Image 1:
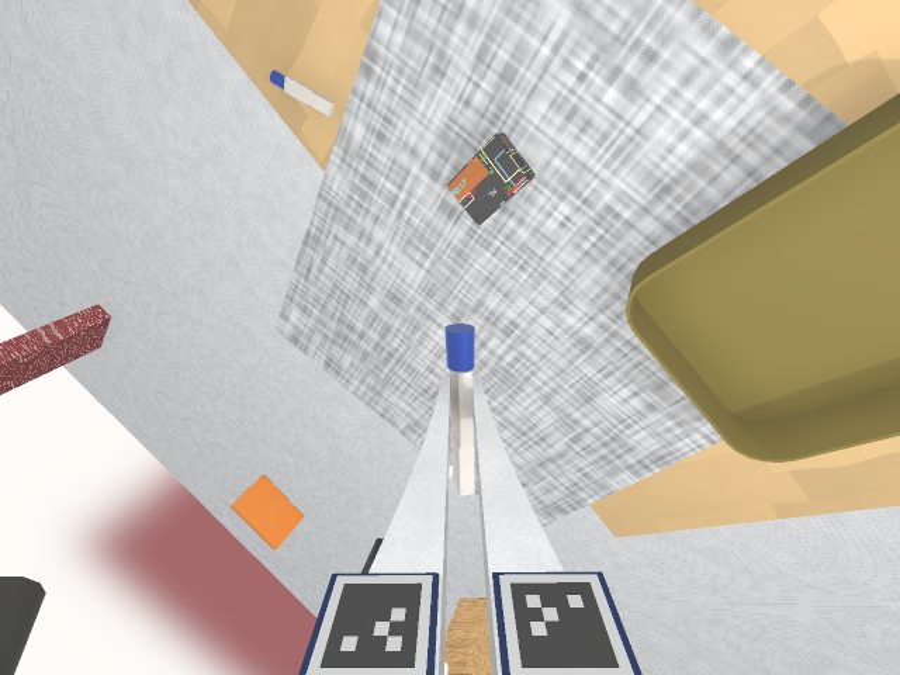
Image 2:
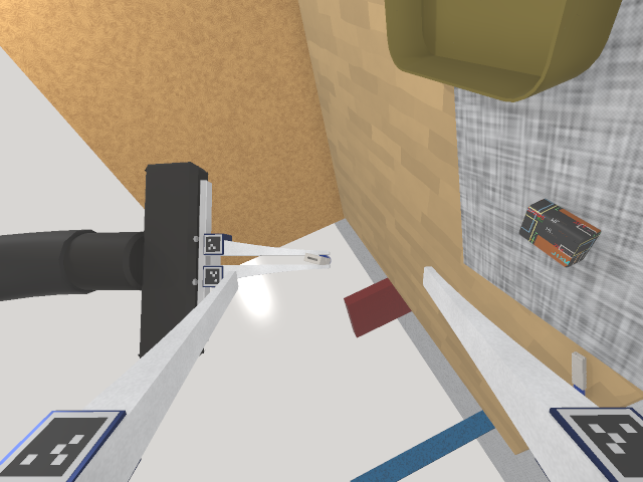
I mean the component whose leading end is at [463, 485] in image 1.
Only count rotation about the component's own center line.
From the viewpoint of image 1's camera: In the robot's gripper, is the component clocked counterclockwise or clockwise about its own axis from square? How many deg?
counterclockwise, 15°
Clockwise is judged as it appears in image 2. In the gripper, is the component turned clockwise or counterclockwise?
clockwise
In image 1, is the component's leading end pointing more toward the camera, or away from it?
away
